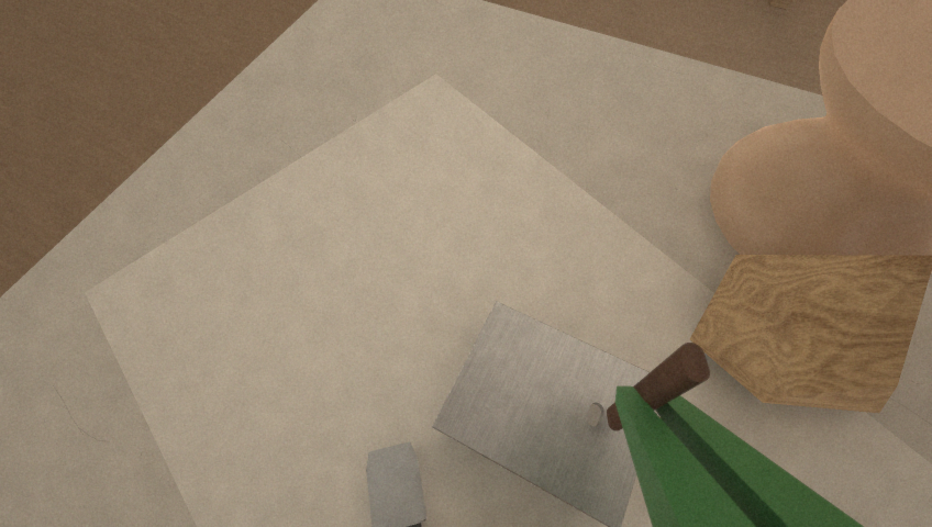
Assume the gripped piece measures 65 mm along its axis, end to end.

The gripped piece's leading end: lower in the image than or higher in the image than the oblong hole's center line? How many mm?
3.3 mm lower
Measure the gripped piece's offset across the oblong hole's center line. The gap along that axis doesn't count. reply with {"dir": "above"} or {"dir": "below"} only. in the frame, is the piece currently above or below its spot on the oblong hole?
{"dir": "below"}
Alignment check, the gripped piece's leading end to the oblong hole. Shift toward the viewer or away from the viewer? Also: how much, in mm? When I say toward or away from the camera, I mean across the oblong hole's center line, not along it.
3.3 mm toward
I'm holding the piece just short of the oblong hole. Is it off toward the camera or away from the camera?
It's off away from the camera.
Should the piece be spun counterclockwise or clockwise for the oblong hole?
Clockwise
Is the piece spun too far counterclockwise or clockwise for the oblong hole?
Counterclockwise
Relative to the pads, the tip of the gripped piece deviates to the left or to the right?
Right
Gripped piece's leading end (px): (614, 418)
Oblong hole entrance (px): (595, 414)
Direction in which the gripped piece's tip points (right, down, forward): [0.07, 0.50, 0.86]
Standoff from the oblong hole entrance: 7.4 mm
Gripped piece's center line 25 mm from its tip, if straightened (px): (640, 409)
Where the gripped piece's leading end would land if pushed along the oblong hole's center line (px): (608, 420)
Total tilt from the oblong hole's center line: 4.7°
